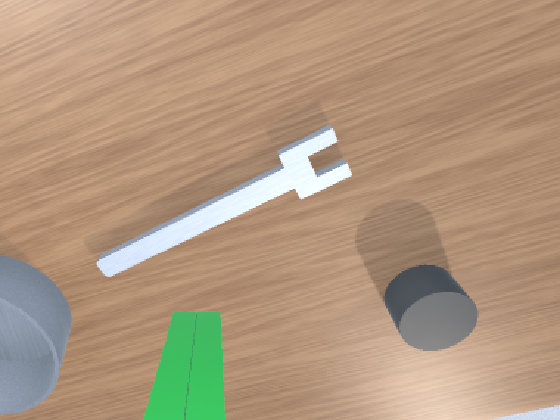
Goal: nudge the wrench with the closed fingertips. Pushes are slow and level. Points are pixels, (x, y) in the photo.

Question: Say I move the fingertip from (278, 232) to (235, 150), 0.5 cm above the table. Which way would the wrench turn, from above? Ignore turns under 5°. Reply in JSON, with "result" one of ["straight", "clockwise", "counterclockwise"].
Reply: {"result": "counterclockwise"}
